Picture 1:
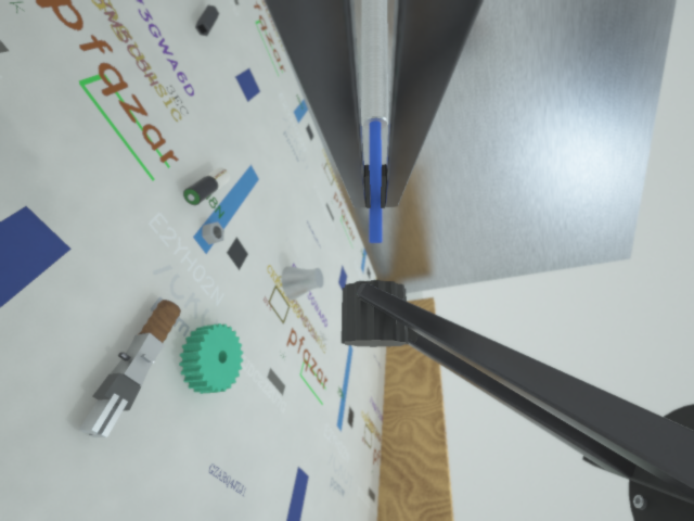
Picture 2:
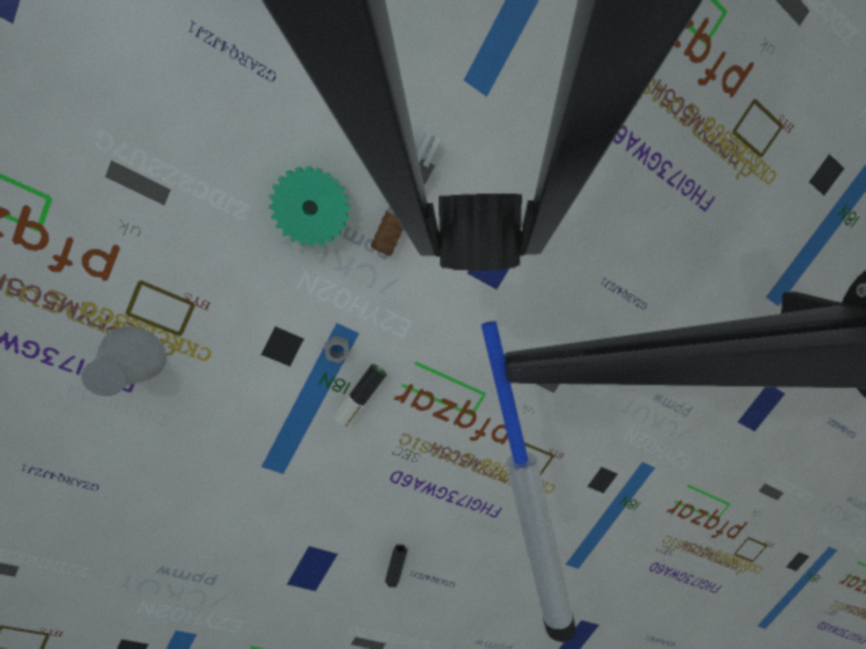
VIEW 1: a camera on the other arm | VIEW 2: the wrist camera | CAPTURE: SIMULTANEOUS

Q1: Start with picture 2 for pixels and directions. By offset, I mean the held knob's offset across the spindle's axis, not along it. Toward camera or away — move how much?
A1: 0.9 mm toward the camera.

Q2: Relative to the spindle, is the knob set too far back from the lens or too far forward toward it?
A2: Too far back from the lens, 0.9 mm.

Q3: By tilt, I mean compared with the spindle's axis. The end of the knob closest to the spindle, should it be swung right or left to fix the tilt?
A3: It should be swung right.

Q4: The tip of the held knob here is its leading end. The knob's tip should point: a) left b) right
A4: b

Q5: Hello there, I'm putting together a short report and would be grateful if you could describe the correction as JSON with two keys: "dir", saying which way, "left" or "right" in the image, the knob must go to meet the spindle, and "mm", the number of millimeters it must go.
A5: {"dir": "left", "mm": 1.5}

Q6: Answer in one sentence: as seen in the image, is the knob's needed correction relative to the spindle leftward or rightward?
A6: Its needed correction is leftward.
